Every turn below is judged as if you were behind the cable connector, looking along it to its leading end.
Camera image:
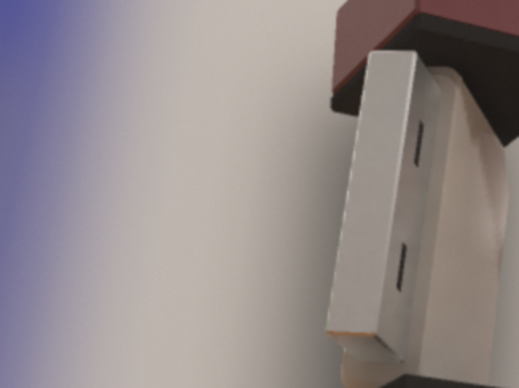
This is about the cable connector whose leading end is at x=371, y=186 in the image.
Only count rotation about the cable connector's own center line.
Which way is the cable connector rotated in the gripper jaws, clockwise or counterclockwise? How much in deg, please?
6° counterclockwise

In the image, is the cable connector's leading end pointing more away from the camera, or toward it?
toward
